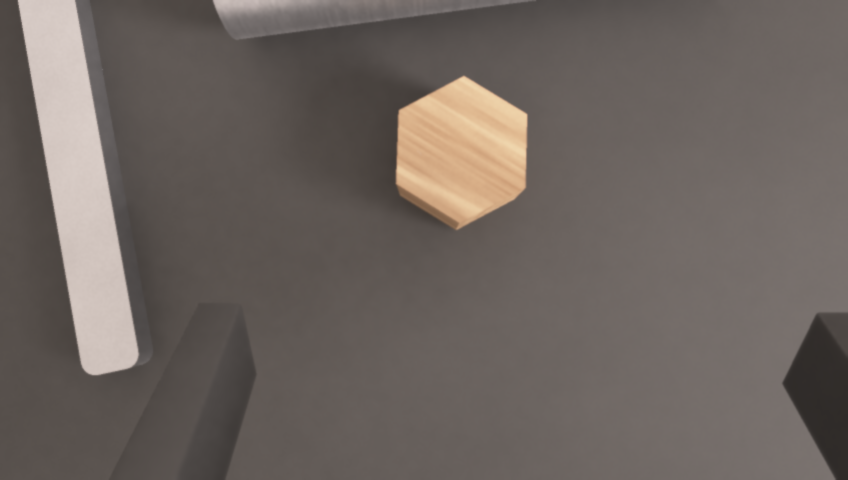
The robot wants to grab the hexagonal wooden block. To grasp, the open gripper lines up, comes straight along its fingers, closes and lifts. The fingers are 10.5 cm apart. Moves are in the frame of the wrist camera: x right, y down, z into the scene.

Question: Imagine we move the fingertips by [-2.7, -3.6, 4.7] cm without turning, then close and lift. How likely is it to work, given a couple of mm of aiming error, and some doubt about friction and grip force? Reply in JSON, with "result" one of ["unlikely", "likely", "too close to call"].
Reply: {"result": "likely"}

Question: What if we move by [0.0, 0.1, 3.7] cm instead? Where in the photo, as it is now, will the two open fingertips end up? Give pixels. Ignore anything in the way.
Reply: [289, 320] and [711, 327]

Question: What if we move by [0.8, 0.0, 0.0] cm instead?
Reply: [289, 341] and [838, 350]

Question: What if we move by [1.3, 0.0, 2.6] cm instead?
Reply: [333, 324] and [788, 331]

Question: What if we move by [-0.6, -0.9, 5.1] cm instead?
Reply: [279, 278] and [668, 284]

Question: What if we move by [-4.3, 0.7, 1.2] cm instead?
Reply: [63, 364] and [561, 372]
